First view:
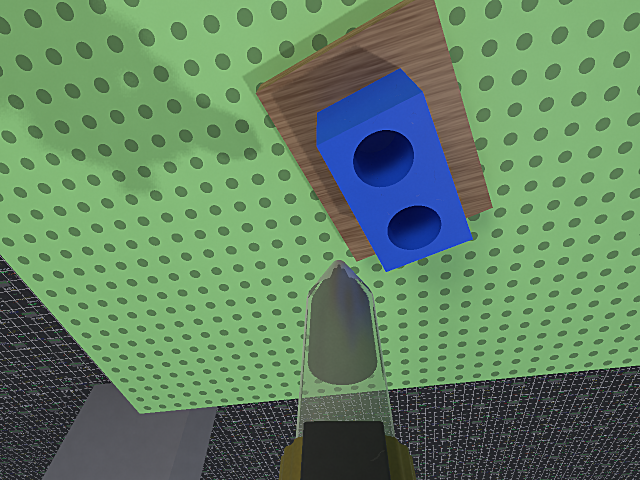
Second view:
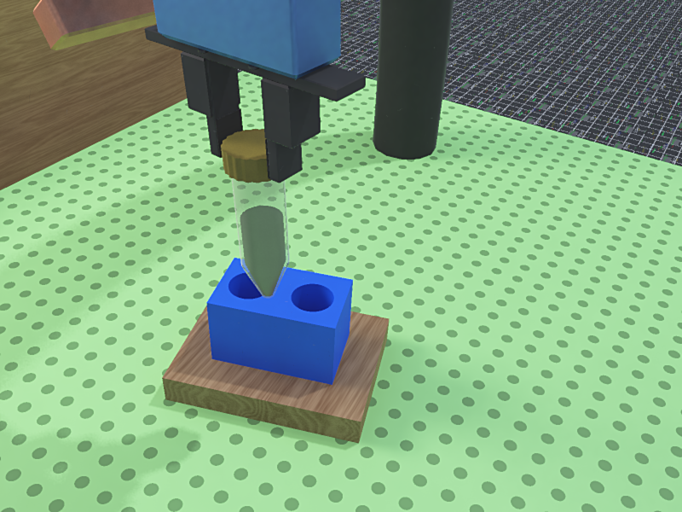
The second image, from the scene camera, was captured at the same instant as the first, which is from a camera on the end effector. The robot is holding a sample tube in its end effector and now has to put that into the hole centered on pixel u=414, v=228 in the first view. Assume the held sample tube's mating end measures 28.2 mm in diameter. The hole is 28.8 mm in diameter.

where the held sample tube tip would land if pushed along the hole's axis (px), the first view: [336, 231]
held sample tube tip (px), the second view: [268, 294]
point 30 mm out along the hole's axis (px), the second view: [313, 261]
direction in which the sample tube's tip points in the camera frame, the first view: [0.02, -0.55, 0.84]
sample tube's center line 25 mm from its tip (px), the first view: [340, 302]
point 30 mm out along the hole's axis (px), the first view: [427, 264]
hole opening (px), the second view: [312, 297]
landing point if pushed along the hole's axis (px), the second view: [269, 329]
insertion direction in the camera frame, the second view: [-0.04, 0.80, 0.60]
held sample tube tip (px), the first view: [338, 265]
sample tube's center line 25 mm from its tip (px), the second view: [265, 261]
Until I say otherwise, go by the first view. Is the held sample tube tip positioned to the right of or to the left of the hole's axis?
left
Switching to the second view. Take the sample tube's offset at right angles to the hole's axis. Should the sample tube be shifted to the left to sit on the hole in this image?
No
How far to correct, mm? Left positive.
-28 mm
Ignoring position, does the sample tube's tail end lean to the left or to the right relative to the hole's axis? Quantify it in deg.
left, 2.7°
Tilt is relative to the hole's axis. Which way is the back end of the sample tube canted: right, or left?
It's canted left.
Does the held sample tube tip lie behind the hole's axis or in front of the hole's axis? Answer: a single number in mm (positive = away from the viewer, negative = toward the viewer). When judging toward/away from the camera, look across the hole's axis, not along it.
-31
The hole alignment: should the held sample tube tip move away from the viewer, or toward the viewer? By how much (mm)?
away, 31 mm
